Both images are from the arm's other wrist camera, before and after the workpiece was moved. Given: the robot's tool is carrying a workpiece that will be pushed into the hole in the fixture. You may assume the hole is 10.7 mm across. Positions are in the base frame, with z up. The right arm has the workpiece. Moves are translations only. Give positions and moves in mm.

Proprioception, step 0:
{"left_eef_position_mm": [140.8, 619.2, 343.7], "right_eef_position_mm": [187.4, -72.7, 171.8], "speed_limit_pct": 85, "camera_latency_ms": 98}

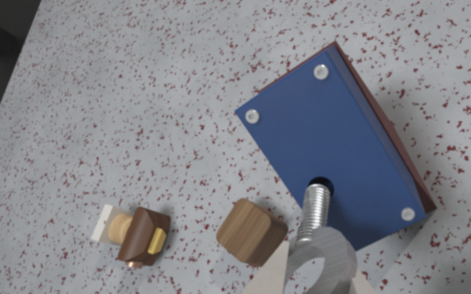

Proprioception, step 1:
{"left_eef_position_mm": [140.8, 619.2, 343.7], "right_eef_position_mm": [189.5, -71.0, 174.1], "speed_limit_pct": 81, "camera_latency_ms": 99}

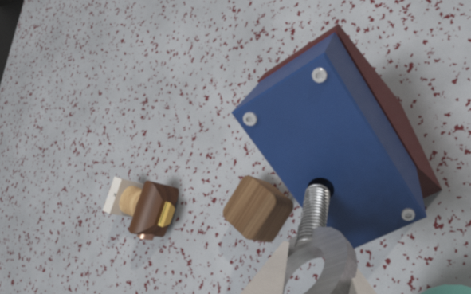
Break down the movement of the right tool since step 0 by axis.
[2.1, 1.7, 2.3]
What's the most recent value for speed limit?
81%
